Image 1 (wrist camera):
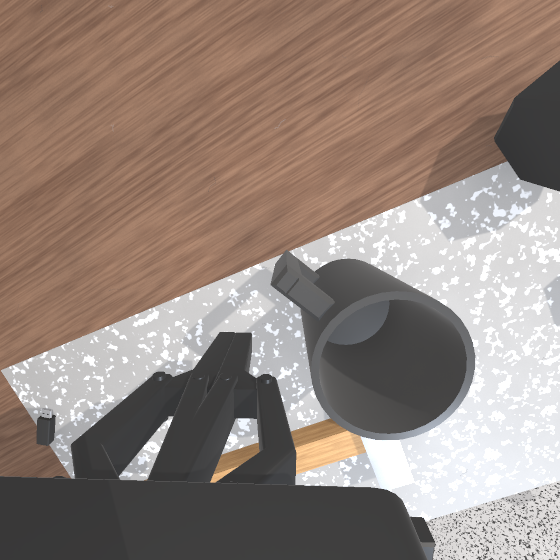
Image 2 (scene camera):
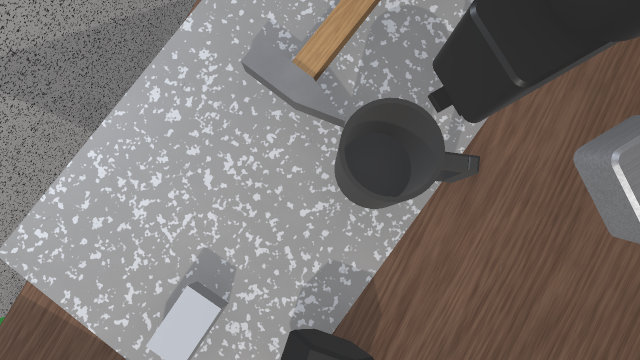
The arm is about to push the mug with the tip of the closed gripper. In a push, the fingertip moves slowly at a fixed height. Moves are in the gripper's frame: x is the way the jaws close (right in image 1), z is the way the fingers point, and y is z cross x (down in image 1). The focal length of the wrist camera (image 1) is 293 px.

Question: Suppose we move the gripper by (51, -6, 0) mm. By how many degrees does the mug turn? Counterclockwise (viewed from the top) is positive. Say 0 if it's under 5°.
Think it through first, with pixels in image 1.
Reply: The push goes from (235, 342) to (328, 333).
In image 1, it goes mostly right.
The center of mass is at (352, 318). Projected to the push's height, it's at (360, 329).
The push's line passes through the center of mass.
Pushing right, through the center of mass, slides it with almost no turn.
Answer: 0
